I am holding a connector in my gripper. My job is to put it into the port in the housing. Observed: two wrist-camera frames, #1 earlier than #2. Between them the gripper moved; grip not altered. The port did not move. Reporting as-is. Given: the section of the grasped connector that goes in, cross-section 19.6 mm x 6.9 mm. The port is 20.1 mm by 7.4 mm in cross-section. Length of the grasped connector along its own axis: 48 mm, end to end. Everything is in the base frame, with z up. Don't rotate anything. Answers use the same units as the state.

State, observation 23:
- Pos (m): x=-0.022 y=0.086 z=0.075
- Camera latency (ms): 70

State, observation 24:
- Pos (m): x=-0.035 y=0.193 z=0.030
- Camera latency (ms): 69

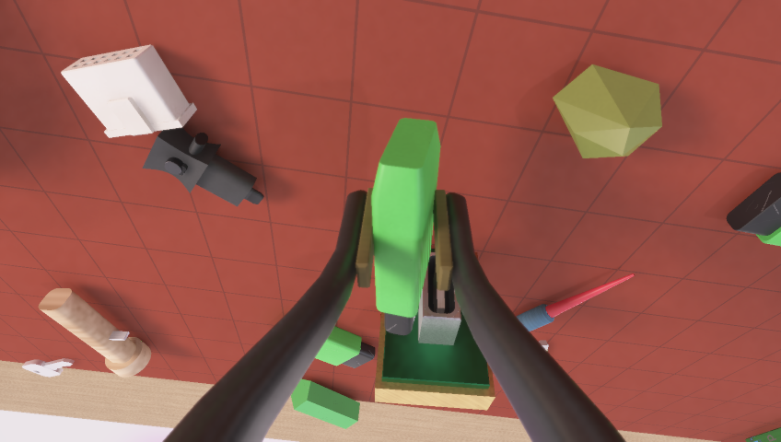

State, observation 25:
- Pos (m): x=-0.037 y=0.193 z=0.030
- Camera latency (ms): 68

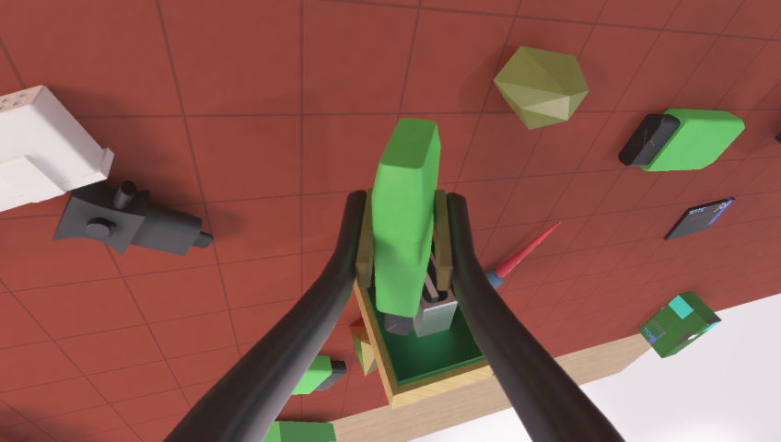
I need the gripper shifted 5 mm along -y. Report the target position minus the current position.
x=0.000 y=-0.005 z=0.000
